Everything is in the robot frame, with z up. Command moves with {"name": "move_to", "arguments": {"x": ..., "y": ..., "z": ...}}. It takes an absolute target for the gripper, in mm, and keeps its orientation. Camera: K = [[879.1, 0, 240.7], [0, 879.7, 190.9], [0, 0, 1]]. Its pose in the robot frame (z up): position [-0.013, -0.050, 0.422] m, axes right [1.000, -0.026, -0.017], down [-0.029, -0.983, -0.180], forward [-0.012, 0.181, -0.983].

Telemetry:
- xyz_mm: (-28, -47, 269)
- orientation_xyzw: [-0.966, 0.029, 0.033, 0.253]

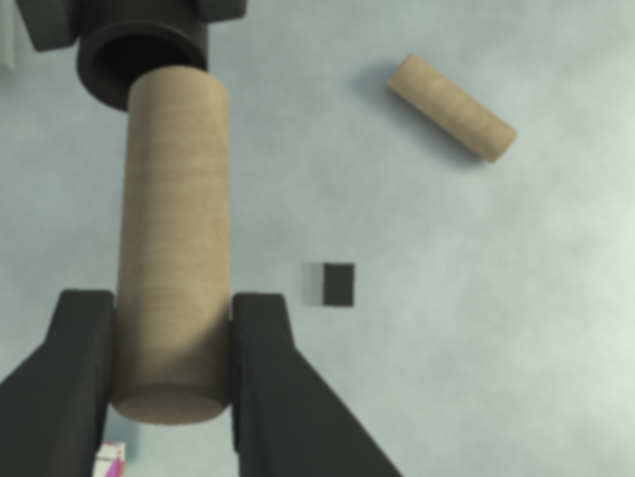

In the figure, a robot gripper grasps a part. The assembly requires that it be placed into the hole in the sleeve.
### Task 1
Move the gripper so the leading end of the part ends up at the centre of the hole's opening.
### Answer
{"name": "move_to", "arguments": {"x": -36, "y": -41, "z": 267}}
